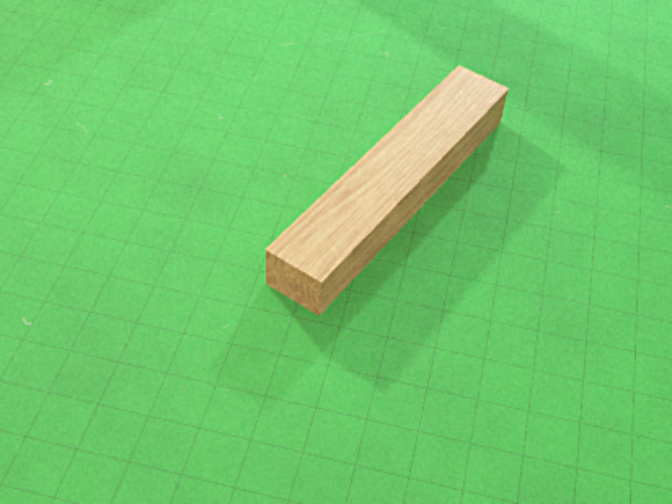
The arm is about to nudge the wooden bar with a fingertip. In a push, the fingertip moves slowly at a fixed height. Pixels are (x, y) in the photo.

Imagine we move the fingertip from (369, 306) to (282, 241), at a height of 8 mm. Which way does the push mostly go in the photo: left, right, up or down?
left

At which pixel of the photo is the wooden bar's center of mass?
(395, 179)

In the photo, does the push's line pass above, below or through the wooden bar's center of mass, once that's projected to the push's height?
Below it

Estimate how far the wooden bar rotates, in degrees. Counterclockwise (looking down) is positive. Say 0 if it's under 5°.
-24
